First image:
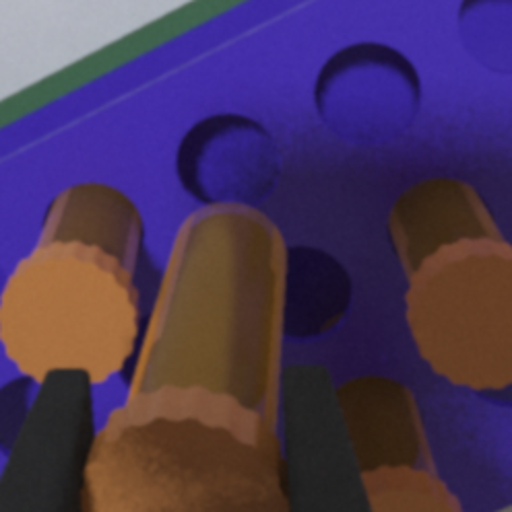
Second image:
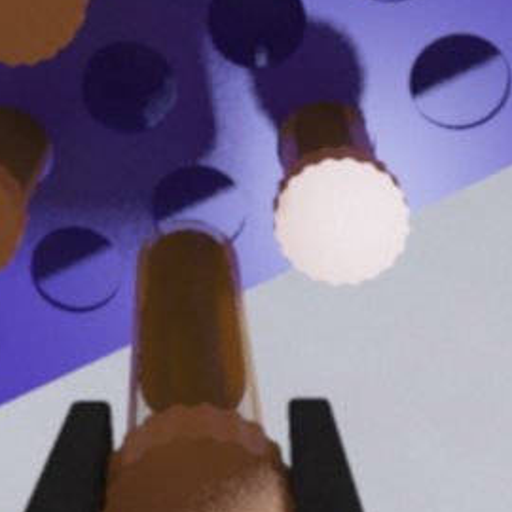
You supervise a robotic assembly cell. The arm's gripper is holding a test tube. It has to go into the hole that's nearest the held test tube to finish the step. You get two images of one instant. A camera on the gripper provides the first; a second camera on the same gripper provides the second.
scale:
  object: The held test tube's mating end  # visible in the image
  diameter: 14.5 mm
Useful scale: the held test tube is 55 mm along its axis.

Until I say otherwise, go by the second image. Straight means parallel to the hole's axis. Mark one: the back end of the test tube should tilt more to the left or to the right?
left

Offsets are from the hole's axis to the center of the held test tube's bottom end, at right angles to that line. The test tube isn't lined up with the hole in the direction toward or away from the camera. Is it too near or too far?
Too near

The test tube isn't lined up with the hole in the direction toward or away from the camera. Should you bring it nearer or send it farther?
Farther
